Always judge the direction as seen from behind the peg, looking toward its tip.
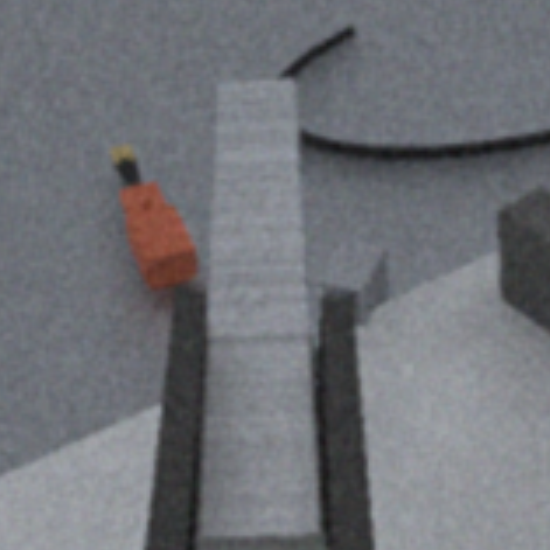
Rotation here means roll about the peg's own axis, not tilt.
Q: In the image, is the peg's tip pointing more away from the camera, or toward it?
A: away
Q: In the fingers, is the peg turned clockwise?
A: no
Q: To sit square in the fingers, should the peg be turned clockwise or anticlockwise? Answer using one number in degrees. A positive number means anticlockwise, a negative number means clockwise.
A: -5
